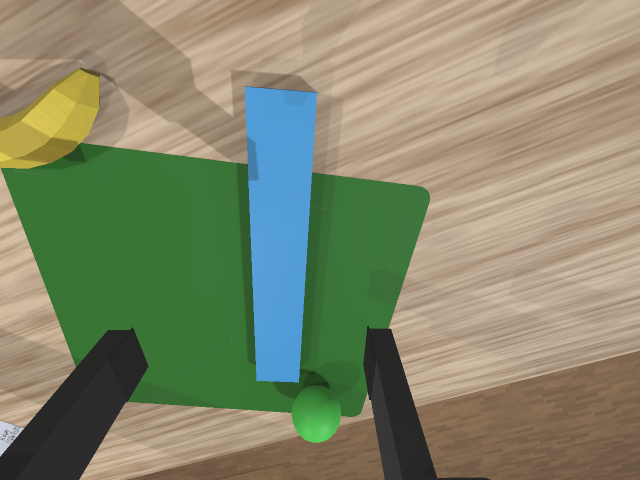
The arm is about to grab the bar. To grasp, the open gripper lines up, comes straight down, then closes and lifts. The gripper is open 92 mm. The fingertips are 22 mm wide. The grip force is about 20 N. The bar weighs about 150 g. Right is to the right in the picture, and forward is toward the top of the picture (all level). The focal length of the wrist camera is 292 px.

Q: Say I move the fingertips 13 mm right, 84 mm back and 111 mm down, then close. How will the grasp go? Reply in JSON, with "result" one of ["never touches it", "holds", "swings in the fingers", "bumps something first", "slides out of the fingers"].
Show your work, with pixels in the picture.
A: Open fingertips: (250, 314) and (354, 314)
Their height above the table: 5 mm
Way in: clear.
The fingers overlap it by 11 mm from their tips.
Width at the pads: 41 mm
Once gripped, the pads press on it head-on.
Weight: about 150 g
Center of mass: (280, 268), 51 mm horizontally from the middle of where it's gripped
The pads can hold that.
Answer: {"result": "holds"}

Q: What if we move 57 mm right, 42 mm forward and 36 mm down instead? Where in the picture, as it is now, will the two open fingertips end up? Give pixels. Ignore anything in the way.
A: (283, 218) and (484, 217)

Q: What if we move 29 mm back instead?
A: (160, 393) and (361, 391)
